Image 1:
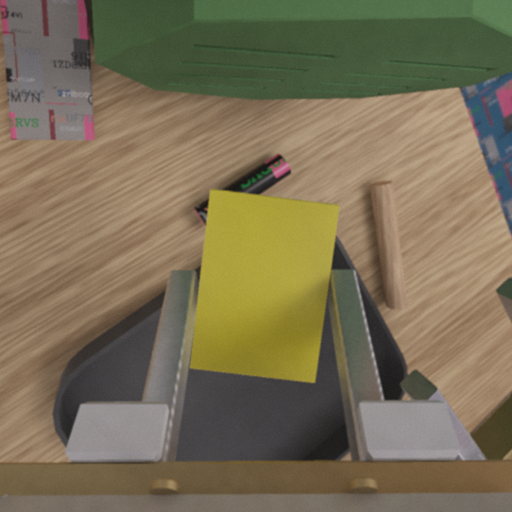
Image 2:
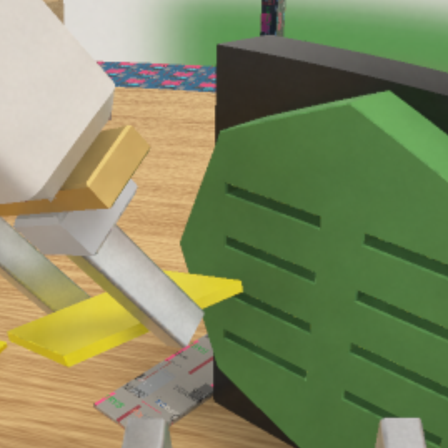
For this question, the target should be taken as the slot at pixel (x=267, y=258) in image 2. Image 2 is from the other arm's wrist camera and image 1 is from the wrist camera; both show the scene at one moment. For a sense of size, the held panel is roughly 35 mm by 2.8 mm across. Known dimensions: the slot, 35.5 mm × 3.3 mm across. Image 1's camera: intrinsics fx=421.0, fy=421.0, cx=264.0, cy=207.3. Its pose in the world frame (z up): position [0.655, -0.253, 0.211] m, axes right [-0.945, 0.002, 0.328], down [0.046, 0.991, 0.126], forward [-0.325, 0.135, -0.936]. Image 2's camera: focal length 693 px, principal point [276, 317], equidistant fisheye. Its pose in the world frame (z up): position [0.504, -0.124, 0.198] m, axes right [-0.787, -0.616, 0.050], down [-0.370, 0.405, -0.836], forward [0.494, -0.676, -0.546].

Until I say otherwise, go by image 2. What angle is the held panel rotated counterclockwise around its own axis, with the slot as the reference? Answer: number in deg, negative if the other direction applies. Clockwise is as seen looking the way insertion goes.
19
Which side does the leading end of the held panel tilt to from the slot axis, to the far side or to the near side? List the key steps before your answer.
Leading end at [200, 279]
50 mm back along its center line: [34, 347]
If it were straight, that would be at [50, 362]
The difference has a component of 8.7 px to the far side
At about 1.78 px/mm, that's 8.7 / 1.78 = 4.9 mm
Its rear end leans asin(4.9 / 50) = 6° that way, so its leading end points to the near side
Answer: Near side
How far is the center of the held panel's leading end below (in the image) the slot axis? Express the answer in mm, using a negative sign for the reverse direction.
-4.1
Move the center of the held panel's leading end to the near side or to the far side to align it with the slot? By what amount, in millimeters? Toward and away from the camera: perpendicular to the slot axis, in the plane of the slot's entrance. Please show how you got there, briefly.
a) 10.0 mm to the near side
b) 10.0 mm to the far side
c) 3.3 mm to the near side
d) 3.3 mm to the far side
Image 2: leading end at [200, 279], slot at [267, 258]
Image 1: leading end at [275, 196], slot at [246, 67]
Let g be the gap along the axis, d the offset away from image 2's camera, and s the offset downward in image 2
s ≈ -4.1 mm
In image 2 it looks 18.4 mm out along the axis: 0.71 g + 0.7 d + 0.01 s = 18.4
In image 1 it looks 7.4 mm across the axis (right is positive): -0.91 d + 0.41 s = 7.4
Solving: g = 35.8 mm, d = -10.0 mm
Answer: b
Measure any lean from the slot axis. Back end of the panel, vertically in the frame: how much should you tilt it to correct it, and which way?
6°, down
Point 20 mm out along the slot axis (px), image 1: [247, 140]
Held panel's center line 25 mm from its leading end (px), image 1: [263, 286]
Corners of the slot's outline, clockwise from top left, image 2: [225, 236], [314, 273], [313, 283], [225, 245]
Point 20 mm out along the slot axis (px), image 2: [225, 282]
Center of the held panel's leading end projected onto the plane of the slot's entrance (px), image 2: [281, 236]
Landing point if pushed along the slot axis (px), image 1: [275, 61]
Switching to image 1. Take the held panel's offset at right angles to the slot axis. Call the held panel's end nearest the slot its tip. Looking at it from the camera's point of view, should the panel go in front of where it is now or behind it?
behind
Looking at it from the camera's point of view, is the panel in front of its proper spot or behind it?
front
